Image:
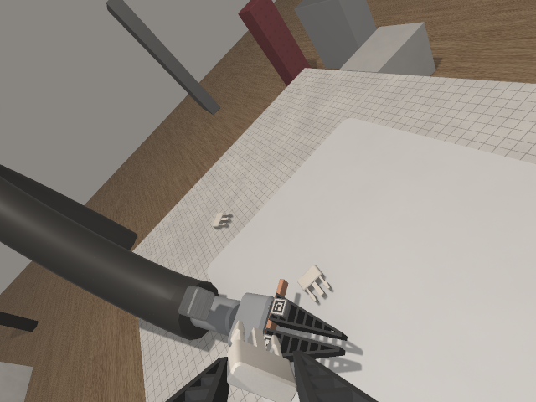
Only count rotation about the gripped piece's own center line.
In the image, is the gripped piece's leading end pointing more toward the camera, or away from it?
away
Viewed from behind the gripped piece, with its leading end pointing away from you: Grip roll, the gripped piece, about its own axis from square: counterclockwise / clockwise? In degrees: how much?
clockwise, 32 deg
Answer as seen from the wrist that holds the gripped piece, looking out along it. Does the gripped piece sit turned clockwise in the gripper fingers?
yes
